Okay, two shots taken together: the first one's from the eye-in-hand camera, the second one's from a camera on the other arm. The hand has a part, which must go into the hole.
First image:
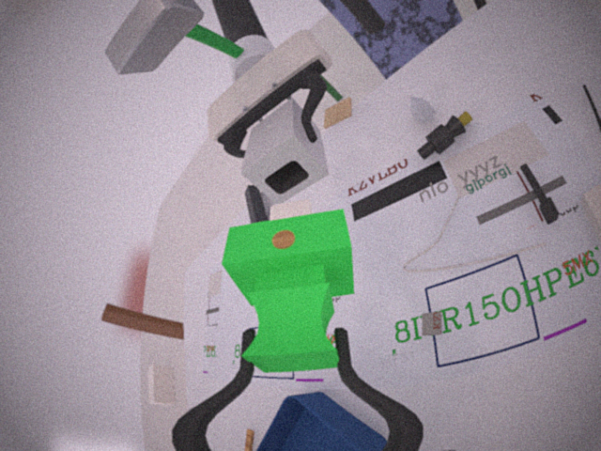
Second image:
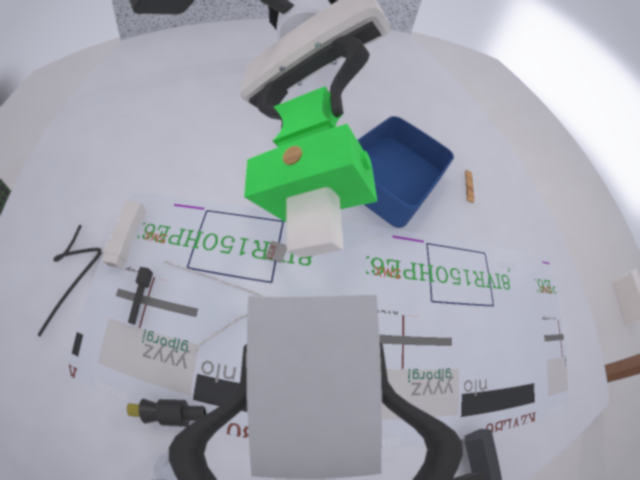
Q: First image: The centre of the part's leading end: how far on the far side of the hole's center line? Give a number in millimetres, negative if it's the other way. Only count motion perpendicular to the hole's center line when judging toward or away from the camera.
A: 4.8
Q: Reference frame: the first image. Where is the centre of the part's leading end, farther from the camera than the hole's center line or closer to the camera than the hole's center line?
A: farther
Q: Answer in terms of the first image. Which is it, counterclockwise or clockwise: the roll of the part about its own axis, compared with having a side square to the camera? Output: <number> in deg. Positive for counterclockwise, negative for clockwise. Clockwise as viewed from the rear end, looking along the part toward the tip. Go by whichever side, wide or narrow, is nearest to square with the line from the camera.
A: 12
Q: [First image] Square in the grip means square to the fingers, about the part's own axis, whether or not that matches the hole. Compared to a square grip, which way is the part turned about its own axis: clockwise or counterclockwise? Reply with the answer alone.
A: counterclockwise
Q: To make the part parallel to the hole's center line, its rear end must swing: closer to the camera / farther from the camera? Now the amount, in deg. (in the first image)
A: farther, 3°
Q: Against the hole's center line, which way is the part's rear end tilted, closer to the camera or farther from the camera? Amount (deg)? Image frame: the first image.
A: closer, 3°
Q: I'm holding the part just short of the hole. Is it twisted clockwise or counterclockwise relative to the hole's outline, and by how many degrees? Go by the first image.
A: Clockwise, 27 degrees.
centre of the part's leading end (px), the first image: [292, 210]
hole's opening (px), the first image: [286, 178]
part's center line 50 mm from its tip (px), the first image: [293, 279]
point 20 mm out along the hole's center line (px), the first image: [286, 197]
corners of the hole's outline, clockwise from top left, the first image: [263, 180], [294, 159], [310, 176], [279, 195]
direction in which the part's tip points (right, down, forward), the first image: [-0.03, -0.70, 0.71]
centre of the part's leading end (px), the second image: [315, 250]
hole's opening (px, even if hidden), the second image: [316, 305]
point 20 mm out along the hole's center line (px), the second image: [315, 260]
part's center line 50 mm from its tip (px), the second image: [311, 163]
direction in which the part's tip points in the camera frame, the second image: [0.05, 0.95, -0.32]
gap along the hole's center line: 27.1 mm
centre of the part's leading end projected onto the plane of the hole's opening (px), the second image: [316, 306]
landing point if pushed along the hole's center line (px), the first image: [292, 183]
